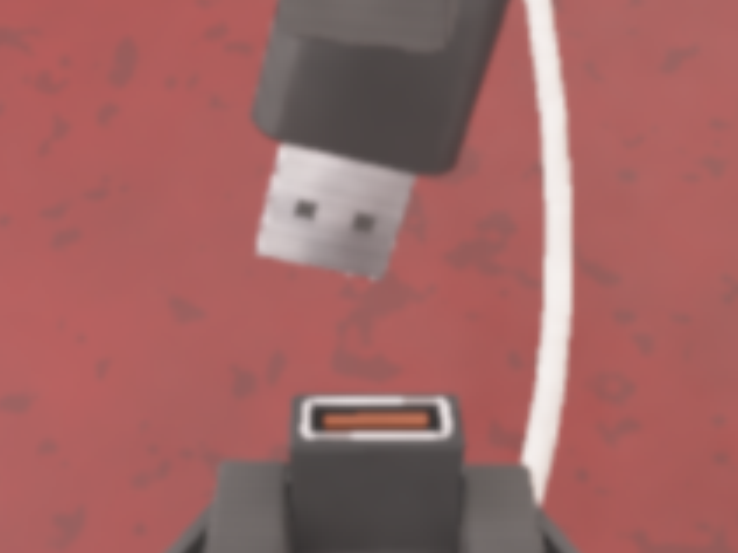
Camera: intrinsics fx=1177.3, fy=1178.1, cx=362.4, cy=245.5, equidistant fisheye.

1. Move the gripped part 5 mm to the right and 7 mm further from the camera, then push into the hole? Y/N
No. That move goes the wrong way. Swing the gripped part's tail end 14 degrees to the left and 3 degrees further from the camera, pivoting on its tip. Shift the gripped part 5 mm to the right and 7 mm nearer to the camera. Then guide it straight in.

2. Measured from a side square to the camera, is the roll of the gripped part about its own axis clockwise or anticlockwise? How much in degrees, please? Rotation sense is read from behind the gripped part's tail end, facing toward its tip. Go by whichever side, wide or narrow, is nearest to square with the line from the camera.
6 degrees anticlockwise
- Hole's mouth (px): [376, 418]
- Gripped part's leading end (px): [320, 256]
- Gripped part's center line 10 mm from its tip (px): [347, 162]
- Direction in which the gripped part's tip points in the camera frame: [-0.25, 0.84, 0.49]
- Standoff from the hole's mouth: 14 mm
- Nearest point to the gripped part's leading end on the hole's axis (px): [377, 291]
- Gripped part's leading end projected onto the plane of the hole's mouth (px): [322, 379]
